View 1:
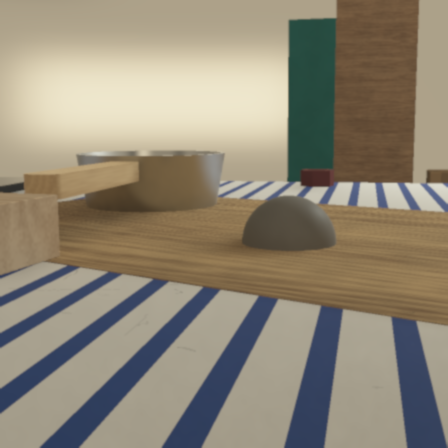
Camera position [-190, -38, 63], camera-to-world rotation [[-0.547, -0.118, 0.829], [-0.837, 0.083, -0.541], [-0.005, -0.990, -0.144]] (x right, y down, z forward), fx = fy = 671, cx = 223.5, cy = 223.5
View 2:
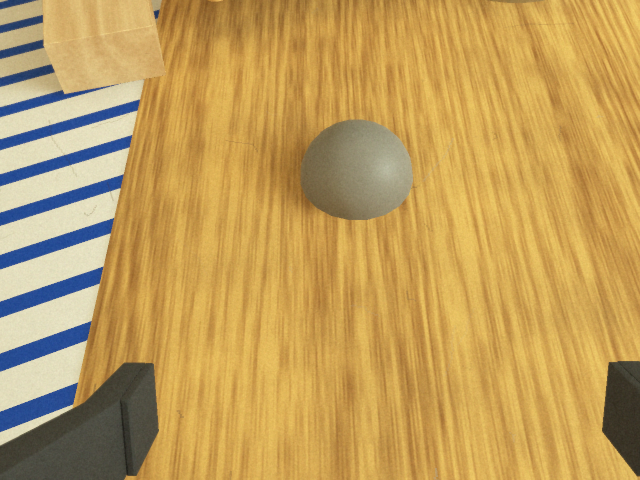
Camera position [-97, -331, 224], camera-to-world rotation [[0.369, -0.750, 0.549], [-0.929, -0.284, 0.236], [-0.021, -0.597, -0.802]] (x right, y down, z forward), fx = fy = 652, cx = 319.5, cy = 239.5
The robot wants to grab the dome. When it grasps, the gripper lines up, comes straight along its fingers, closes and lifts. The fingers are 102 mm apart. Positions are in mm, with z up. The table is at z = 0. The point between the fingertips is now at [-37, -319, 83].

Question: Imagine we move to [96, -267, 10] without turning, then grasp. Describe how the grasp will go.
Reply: It's held firmly, and lifts cleanly.

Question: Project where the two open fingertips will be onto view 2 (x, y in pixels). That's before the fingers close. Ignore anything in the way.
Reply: [241, 161] and [469, 159]
